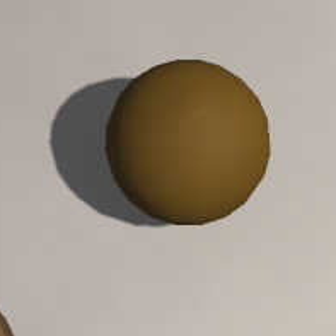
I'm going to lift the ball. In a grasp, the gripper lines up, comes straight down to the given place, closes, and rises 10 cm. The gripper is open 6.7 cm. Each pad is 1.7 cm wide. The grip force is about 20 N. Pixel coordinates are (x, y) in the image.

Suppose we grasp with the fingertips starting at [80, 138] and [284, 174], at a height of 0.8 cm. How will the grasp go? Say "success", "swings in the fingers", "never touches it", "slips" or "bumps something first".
success
